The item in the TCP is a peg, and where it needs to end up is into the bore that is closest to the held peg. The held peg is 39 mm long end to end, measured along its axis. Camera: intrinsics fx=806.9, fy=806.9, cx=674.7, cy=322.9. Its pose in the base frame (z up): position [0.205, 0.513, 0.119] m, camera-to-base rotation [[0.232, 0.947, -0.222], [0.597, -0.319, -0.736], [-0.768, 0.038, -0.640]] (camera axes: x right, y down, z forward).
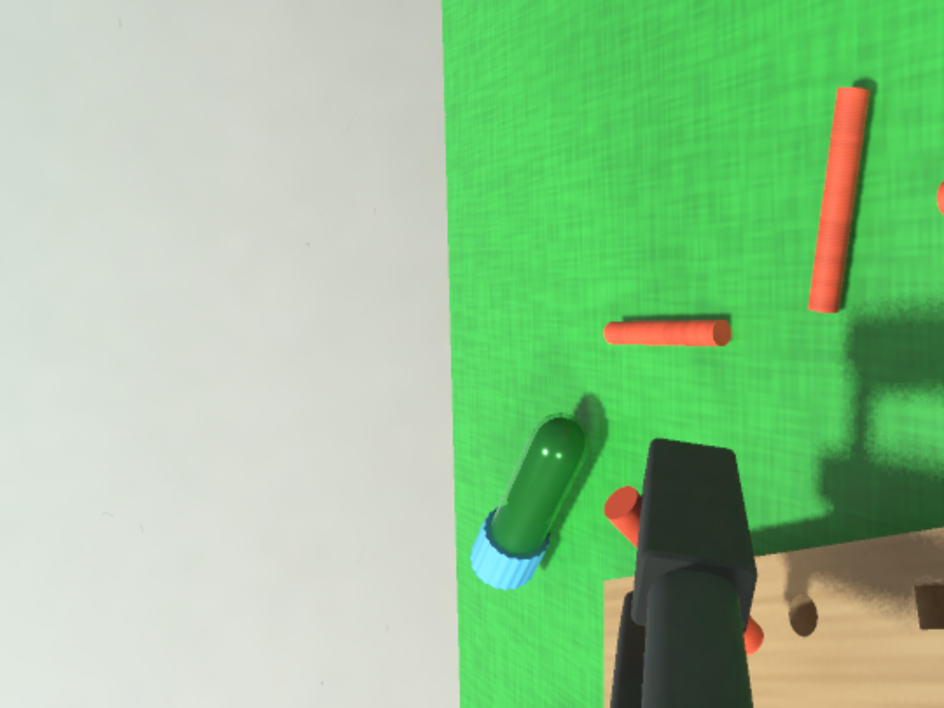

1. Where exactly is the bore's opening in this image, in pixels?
(803, 615)

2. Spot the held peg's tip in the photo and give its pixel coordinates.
(748, 639)

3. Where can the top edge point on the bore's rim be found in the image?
(801, 594)

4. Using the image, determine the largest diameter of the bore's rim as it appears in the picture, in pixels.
43 px

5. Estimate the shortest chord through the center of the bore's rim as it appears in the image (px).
29 px

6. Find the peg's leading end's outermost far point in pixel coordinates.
(735, 636)

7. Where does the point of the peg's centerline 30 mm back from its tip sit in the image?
(654, 539)

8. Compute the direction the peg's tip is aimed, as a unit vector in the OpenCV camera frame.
[0.51, 0.69, 0.51]

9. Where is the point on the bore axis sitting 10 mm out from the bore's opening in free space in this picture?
(759, 615)

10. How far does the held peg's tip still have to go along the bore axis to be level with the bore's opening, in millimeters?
9 mm

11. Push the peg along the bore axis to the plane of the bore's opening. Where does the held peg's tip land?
(788, 638)

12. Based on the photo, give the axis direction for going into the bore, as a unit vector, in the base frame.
[0.26, 0.00, -0.97]

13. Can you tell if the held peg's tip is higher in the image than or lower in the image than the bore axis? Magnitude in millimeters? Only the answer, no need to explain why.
lower, 4 mm

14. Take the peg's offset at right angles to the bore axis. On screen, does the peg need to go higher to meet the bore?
Yes

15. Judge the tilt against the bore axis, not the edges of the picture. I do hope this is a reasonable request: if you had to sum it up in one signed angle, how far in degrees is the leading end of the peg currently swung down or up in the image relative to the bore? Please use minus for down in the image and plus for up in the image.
-28°

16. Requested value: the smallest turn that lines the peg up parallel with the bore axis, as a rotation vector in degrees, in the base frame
[17, 28, 5]

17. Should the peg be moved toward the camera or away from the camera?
toward the camera

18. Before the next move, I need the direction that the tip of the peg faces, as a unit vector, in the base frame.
[0.66, -0.29, -0.69]

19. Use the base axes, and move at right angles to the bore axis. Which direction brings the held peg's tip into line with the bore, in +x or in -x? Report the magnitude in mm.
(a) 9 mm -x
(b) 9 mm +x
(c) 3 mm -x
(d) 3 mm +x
c

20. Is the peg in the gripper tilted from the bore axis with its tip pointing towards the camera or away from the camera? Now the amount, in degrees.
away, 18°

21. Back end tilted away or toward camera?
toward

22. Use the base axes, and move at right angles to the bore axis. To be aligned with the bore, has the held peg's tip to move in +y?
yes
